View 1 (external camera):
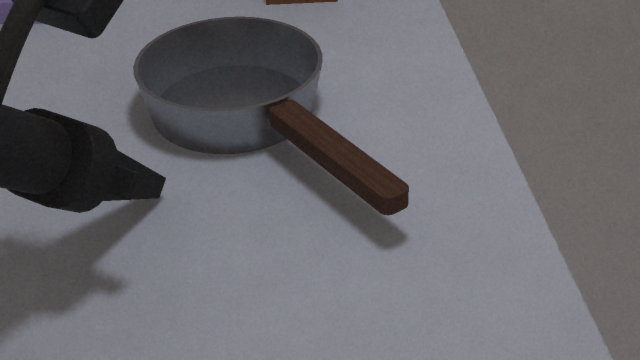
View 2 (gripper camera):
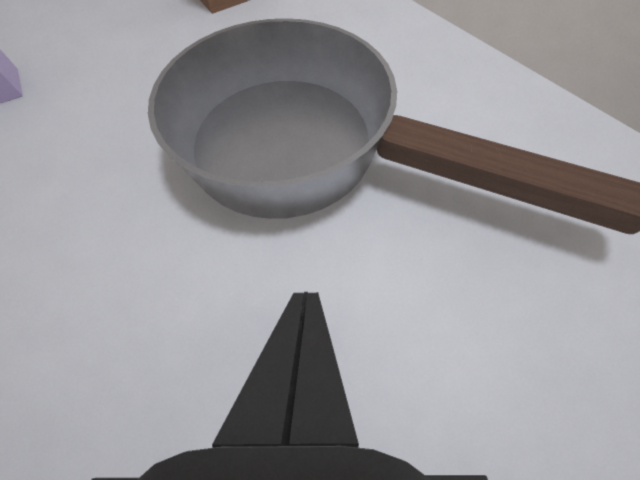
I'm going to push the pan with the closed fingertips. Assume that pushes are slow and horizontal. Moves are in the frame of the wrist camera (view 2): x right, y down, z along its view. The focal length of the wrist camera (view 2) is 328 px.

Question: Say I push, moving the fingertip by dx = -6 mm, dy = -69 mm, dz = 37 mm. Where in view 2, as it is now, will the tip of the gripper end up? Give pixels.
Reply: [298, 183]

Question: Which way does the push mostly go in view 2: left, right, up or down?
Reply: up

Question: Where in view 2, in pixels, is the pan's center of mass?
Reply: [293, 129]

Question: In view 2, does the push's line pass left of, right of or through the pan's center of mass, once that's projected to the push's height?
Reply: Through it

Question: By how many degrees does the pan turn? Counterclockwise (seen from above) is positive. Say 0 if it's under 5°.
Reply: 0

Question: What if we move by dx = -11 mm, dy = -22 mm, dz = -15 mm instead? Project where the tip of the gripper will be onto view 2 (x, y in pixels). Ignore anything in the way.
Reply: [281, 264]

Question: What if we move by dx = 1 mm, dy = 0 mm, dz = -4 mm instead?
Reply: [308, 305]

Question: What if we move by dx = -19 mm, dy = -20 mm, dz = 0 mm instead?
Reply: [269, 264]
